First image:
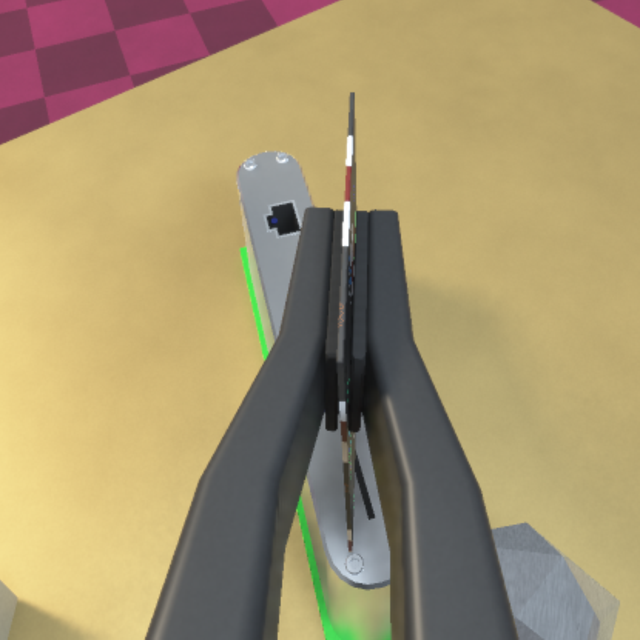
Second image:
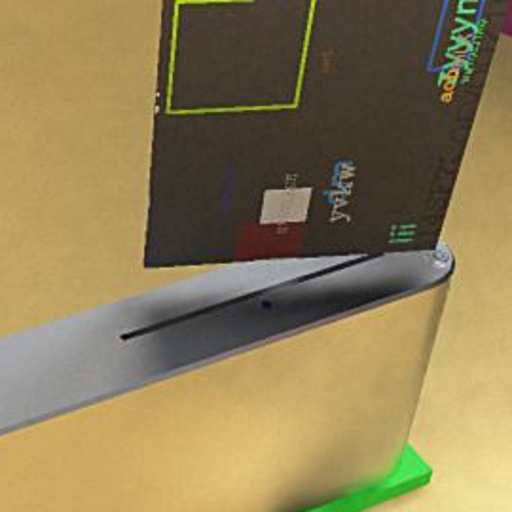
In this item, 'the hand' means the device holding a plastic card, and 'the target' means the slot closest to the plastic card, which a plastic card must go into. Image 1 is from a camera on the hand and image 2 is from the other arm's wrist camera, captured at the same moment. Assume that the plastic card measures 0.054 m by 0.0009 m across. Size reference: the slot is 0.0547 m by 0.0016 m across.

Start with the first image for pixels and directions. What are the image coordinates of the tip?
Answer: (354, 425)
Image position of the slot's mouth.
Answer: (339, 405)
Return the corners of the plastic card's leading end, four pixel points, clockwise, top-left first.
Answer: (355, 328), (358, 328), (352, 545), (348, 545)
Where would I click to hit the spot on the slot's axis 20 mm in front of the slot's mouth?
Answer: (338, 365)
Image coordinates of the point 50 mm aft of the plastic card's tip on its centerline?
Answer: (350, 318)
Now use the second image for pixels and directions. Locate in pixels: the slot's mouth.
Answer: (256, 294)
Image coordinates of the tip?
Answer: (291, 258)
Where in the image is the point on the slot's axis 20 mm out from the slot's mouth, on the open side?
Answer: (268, 199)
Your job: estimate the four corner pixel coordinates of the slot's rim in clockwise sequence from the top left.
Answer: (122, 334), (376, 251), (381, 256), (127, 340)
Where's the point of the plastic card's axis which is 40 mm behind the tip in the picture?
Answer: (329, 50)
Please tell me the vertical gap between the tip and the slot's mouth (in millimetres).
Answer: 4.3 mm
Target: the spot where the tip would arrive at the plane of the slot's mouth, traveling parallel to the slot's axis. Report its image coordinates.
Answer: (288, 277)
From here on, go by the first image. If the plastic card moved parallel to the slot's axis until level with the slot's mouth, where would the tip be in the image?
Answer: (354, 432)
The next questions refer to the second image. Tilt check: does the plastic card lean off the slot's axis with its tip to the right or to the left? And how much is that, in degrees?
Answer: Left, 1.8°
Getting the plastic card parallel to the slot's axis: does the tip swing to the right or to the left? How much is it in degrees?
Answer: Right, 1.8°
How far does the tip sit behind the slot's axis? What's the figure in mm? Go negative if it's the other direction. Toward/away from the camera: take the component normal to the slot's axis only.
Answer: 5.8
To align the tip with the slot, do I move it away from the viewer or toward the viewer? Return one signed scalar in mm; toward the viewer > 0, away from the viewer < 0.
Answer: 5.8
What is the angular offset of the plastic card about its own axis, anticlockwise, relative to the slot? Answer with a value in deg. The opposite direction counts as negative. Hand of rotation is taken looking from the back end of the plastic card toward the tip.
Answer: -18.3
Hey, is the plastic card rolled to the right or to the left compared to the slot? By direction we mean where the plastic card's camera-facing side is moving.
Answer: Left
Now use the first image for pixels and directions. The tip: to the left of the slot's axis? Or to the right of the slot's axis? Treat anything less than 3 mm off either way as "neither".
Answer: Right
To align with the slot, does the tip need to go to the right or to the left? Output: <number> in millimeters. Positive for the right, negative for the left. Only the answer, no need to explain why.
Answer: -3.7
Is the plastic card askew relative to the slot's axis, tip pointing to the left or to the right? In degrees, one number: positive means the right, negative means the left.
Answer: 1.2
